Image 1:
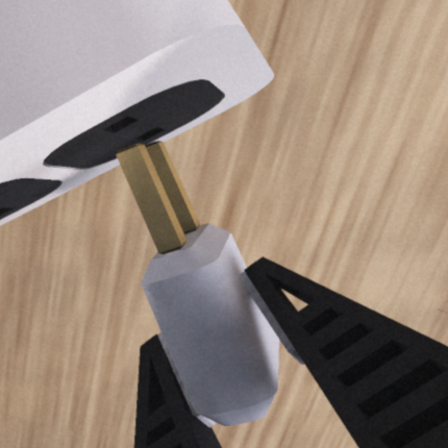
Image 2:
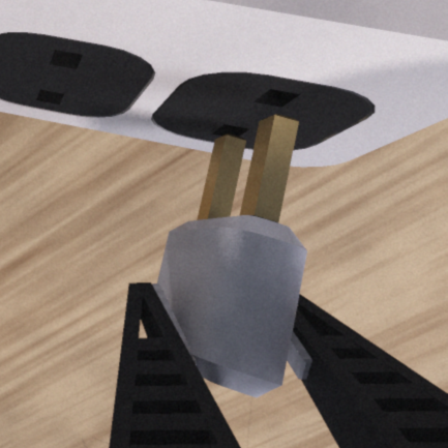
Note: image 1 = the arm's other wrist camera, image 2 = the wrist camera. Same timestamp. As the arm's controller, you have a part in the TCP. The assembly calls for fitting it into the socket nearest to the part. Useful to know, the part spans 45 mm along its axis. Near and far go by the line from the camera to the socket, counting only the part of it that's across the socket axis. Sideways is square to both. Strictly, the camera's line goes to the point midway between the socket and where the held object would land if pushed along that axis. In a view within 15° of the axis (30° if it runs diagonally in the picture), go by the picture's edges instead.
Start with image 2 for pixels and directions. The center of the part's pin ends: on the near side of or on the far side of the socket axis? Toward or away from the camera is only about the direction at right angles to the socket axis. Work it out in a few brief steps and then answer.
Image 2: tip at (253, 129), socket at (251, 116)
Image 1: tip at (140, 145), socket at (136, 129)
Let g be the gap along the axis, d the offset away from image 2's camera, and s the offset to the right in image 2
s ≈ 0.4 mm
In image 2 it looks 2.4 mm out along the axis: 0.94 g + 0.34 d = 2.4
In image 1 it looks -0.7 mm across the axis (right is positive): 0.51 d + 0.86 s = -0.7
Solving: g = 3.3 mm, d = -2.0 mm
Answer: near side
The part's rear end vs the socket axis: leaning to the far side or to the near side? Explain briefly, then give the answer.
If it were straight, the part would be seen about 71° from end-on
It's seen about 75° from end-on
Its rear end leans 75 - 71 = 4° to the far side, so its tip points to the near side
Answer: far side
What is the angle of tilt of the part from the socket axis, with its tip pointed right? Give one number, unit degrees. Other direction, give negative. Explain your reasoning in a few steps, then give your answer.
Tip at (253, 129)
30 mm back along its center line: (219, 286)
If it were straight, that would be at (243, 291)
The difference has a component of 24.6 px left
At about 6.25 px/mm, that's 24.6 / 6.25 = 3.9 mm
Its rear end leans asin(3.9 / 30) = 7° that way, so its tip points right
Answer: 7
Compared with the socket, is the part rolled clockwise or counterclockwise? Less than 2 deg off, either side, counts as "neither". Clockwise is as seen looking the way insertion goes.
neither
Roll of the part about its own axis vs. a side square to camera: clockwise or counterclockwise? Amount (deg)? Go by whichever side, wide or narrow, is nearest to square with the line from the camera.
19 deg clockwise
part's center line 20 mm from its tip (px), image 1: (186, 247)
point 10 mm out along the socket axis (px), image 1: (162, 177)
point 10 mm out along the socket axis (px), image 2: (248, 166)
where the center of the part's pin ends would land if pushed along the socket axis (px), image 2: (253, 112)
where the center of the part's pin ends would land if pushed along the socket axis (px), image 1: (132, 129)
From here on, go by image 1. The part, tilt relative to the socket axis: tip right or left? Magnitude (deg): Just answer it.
4 deg right
